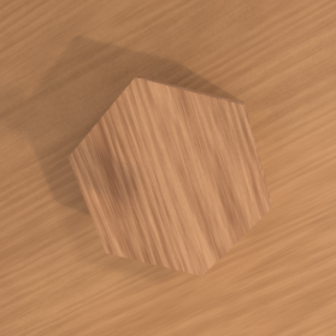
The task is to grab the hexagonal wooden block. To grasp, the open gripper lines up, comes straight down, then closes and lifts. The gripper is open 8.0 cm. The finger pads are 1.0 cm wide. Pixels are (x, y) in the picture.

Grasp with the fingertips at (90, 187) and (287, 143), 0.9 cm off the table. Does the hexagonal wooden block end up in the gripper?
Yes
